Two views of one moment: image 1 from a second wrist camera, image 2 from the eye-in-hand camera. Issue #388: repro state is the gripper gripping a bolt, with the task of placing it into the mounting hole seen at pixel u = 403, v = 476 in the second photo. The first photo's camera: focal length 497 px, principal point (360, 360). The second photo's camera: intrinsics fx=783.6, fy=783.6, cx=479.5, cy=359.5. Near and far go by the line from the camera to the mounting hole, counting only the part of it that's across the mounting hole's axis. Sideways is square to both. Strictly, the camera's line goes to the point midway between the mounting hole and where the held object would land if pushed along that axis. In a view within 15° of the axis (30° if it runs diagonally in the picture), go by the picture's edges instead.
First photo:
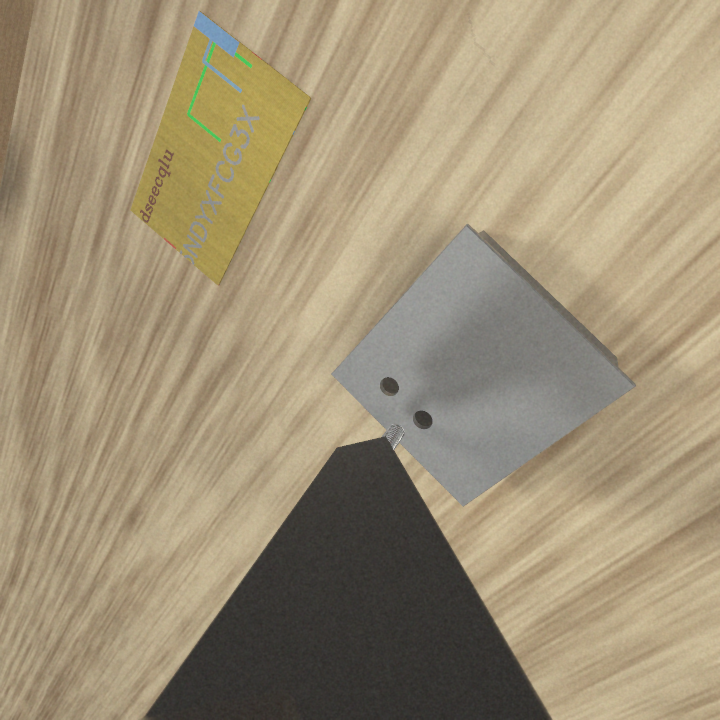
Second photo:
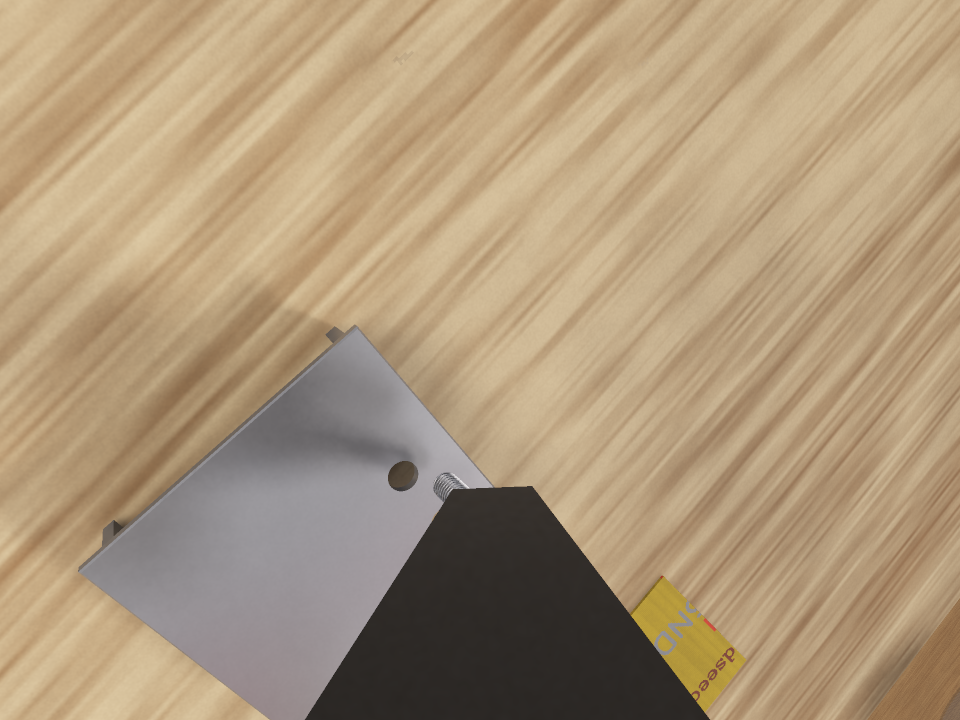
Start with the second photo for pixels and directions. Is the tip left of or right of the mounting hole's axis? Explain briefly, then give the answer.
Tip at (445, 484), mounting hole at (403, 476)
Gap along the axis ≈ 8.5 mm
Pushed straight in, it lands at (431, 471)
Its miss has a component of 28.5 px right
Scale that way ≈ 4.27 px/mm
Offset = 28.5 / 4.27 = 6.7 mm
Final answer: Right
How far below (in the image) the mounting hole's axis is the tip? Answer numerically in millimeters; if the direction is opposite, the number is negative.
-0.1
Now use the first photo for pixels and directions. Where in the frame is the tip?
(396, 431)
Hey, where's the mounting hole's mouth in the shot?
(422, 419)
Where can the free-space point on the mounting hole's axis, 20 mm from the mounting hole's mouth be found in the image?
(404, 447)
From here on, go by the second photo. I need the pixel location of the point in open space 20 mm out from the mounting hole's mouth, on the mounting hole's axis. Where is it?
(435, 510)
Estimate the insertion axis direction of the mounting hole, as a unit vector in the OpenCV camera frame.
[-0.41, -0.21, 0.89]
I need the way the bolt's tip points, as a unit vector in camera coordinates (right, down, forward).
[-0.41, -0.21, 0.89]
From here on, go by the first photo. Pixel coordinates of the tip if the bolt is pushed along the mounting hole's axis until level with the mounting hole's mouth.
(404, 420)
